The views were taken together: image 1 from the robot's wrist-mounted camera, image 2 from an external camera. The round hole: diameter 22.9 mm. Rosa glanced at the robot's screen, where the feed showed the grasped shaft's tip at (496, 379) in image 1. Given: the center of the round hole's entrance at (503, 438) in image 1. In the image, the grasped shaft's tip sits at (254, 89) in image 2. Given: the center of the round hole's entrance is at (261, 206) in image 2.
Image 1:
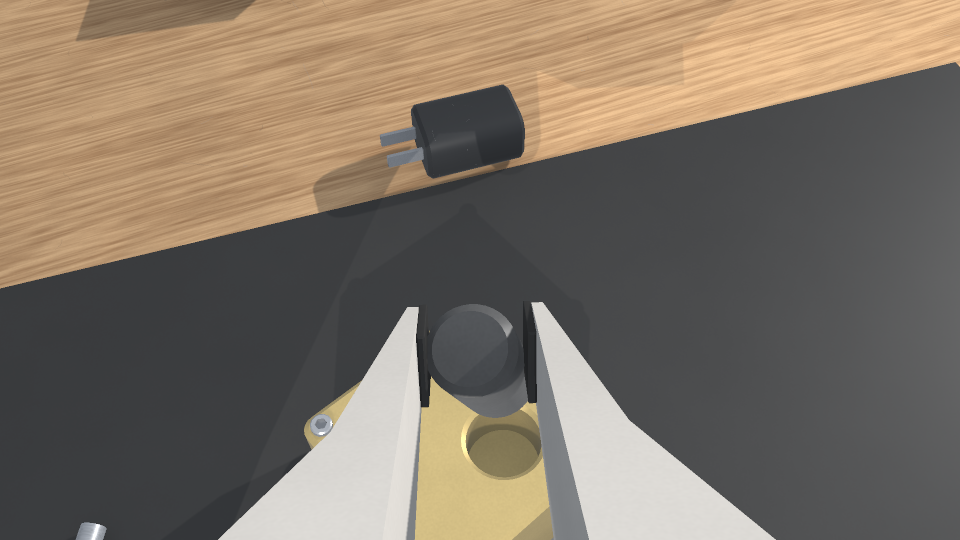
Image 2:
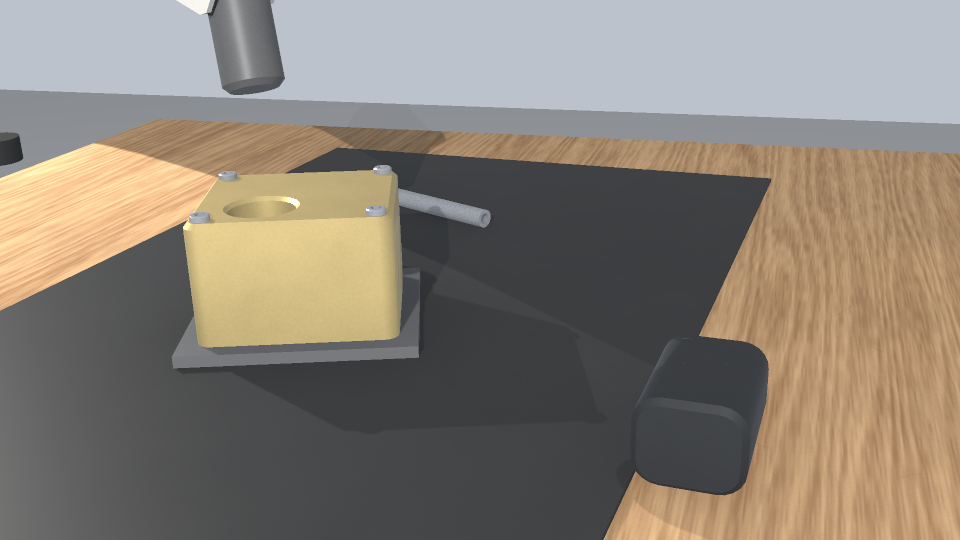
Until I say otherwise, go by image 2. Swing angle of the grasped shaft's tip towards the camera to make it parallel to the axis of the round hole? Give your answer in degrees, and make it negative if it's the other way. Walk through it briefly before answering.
If it were straight, the grasped shaft would be seen about 80° from end-on
It's seen about 99° from end-on
Its upper end leans 99 - 80 = 19° farther from the camera, so its tip points closer to the camera
So: -19
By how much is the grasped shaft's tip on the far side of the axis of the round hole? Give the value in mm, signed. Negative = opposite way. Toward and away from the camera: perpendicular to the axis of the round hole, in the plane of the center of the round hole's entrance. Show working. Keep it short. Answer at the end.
Image 2: tip at (254, 89), round hole at (261, 206)
Image 1: tip at (496, 379), round hole at (503, 438)
Let g be the gap along the axis, d the offset away from image 2's camera, and s the offset to the right in image 2
s ≈ 1.7 mm
In image 2 it looks 38.1 mm out along the axis: 0.96 g + 0.28 d = 38.1
In image 1 it looks 15.2 mm out along the axis: 0.39 g - 0.73 d + 0.56 s = 15.2
Solving: g = 39.3 mm, d = 1.5 mm
So: +1.5
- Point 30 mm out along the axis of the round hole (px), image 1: (504, 394)
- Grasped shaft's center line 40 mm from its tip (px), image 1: (471, 350)
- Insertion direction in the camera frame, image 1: [0.01, 0.56, 0.83]
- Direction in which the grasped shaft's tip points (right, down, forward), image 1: [0.15, 0.27, 0.95]
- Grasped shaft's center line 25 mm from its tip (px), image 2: (240, 13)
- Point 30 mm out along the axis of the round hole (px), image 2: (252, 118)
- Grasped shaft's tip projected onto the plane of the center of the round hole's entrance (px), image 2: (266, 204)
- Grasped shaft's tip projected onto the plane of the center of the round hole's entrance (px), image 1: (496, 439)
